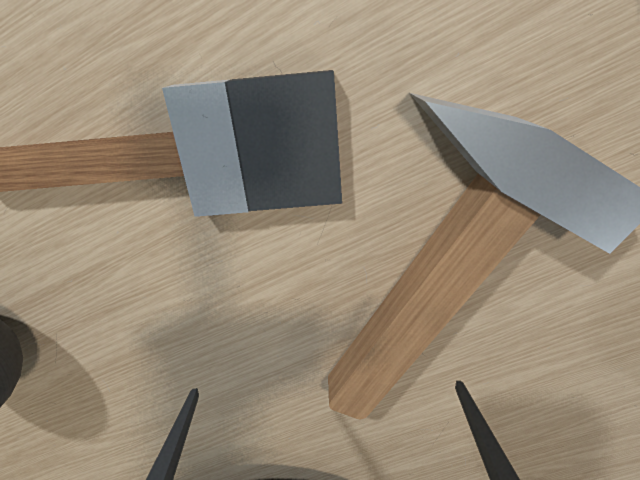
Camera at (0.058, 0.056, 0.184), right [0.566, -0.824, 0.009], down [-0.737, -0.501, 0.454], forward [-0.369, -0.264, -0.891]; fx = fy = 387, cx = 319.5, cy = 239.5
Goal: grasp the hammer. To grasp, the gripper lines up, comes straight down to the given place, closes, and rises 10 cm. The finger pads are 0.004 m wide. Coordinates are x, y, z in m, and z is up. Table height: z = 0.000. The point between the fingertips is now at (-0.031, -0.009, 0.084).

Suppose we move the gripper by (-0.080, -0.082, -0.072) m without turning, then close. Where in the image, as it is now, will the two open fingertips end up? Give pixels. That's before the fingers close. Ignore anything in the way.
(285, 425) and (426, 421)

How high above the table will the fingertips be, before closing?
0.013 m

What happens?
The fingers miss it, and close on air.
